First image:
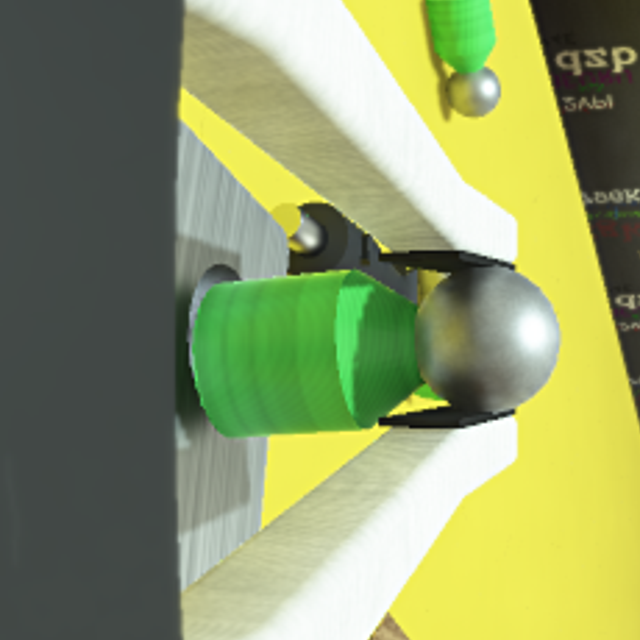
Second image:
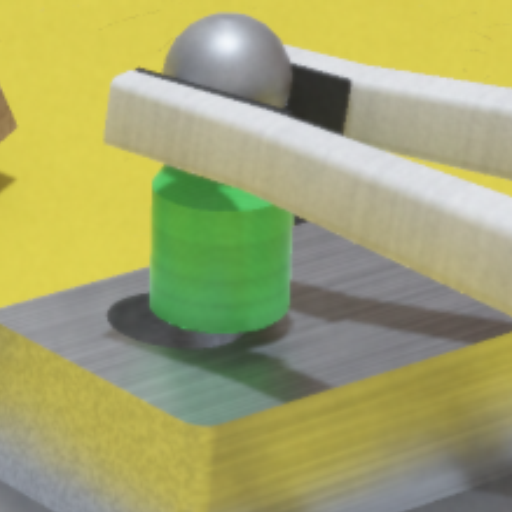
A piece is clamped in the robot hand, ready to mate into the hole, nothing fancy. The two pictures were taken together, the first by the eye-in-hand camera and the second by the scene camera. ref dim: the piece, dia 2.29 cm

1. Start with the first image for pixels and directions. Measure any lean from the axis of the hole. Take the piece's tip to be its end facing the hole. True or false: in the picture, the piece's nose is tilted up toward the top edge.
False

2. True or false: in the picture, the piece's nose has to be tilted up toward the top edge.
True

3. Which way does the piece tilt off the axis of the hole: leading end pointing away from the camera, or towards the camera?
towards

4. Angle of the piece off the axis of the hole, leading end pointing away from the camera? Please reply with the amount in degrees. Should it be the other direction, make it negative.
-3

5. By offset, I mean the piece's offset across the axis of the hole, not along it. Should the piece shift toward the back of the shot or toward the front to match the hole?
Toward the back

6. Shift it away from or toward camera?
Away
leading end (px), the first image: x=225, y=360
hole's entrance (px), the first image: x=224, y=339
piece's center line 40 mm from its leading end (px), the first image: x=491, y=339
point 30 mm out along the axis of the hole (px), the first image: x=410, y=332
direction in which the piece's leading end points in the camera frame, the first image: [-0.98, 0.08, 0.16]
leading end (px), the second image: x=219, y=305
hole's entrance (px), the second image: x=177, y=319
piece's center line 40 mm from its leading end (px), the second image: x=226, y=73
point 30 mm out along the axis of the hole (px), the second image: x=193, y=147
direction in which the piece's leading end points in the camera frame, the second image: [0.03, 0.87, 0.49]
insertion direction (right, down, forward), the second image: [-0.03, 0.88, 0.48]
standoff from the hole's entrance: 2.9 mm
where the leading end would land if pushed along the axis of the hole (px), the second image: x=217, y=322
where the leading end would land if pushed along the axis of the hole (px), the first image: x=207, y=361
